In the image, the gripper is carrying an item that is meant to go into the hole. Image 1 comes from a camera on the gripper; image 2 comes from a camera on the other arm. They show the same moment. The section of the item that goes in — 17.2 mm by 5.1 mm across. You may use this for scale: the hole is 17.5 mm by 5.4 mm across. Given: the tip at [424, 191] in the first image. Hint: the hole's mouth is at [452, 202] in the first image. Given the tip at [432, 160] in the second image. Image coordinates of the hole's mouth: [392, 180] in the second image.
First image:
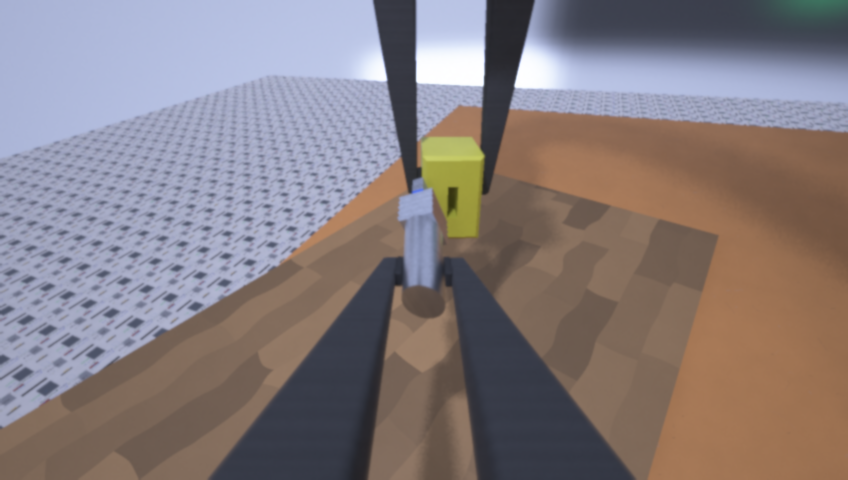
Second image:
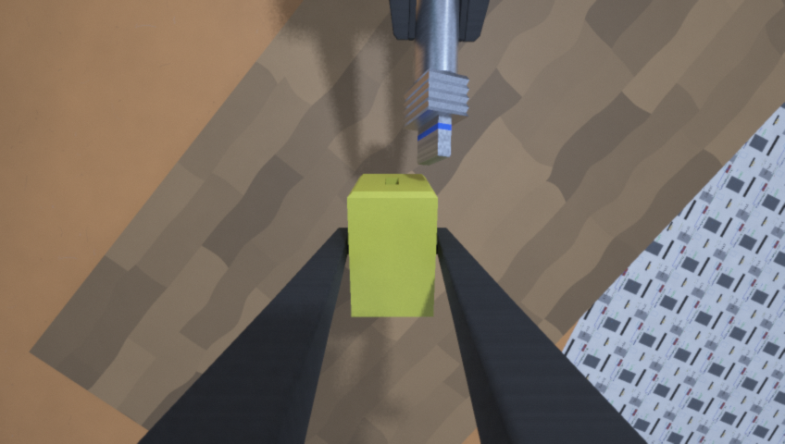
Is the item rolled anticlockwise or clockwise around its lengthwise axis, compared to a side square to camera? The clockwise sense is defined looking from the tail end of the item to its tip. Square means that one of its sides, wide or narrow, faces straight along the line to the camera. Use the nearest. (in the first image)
Anticlockwise

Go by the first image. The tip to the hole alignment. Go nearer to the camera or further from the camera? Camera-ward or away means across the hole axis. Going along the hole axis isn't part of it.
Further

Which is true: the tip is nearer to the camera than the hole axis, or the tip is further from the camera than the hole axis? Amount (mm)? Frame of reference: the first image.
12.3 mm nearer

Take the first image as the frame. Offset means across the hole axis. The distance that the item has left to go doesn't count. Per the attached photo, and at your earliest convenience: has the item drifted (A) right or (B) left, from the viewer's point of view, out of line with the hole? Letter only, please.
B

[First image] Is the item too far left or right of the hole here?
left

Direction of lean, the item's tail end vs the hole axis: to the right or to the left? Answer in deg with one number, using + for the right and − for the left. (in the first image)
-5

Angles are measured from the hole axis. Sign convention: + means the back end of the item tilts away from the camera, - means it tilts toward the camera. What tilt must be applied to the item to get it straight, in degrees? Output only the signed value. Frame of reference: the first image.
-18

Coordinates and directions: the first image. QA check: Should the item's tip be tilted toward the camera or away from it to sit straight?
The tip should be tilted 18° away from the camera.

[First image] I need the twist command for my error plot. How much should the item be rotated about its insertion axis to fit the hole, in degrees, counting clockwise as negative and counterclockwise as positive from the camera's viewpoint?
-20°

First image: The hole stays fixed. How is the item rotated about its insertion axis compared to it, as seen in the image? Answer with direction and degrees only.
counterclockwise 20 degrees

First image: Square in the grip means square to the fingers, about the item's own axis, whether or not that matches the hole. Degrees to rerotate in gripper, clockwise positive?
+20°

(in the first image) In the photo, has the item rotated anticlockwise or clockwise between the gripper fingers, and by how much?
It has rotated 20° anticlockwise between the fingers.
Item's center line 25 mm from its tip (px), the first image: [423, 226]
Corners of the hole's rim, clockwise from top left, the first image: [448, 187], [458, 186], [456, 217], [447, 217]
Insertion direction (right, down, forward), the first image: [-0.02, -0.46, 0.89]
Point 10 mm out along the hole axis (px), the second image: [392, 156]
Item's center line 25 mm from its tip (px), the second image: [434, 95]
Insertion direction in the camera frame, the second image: [0.00, 0.96, 0.28]
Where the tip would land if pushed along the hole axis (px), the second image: [432, 185]
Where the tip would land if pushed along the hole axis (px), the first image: [423, 185]

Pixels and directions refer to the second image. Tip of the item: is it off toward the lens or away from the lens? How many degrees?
Toward the lens, 19°

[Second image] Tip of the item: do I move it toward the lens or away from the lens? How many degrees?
Away from the lens, 19°

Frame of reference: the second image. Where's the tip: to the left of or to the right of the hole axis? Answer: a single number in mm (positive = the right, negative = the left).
15.9

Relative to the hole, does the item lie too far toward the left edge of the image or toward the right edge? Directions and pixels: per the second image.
It lies too far toward the right edge.
